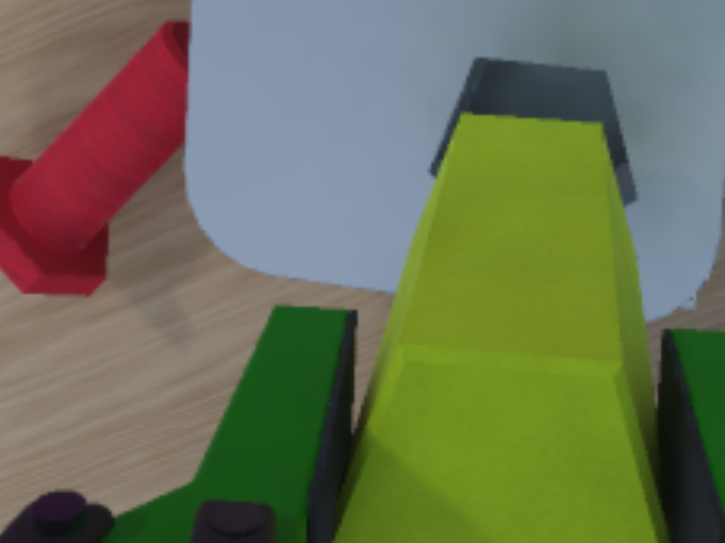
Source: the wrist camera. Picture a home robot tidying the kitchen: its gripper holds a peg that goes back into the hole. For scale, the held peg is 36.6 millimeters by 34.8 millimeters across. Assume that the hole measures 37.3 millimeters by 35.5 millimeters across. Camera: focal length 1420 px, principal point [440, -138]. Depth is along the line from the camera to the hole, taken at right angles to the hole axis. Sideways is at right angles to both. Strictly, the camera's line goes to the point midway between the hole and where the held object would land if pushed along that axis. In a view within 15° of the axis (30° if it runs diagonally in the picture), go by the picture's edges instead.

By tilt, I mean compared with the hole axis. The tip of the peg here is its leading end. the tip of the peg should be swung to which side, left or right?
right
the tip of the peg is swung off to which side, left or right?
left
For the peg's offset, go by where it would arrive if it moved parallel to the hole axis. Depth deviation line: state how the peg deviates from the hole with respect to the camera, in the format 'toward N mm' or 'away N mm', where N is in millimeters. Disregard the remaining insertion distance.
away 3.7 mm
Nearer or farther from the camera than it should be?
farther
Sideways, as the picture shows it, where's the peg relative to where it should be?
Too far right
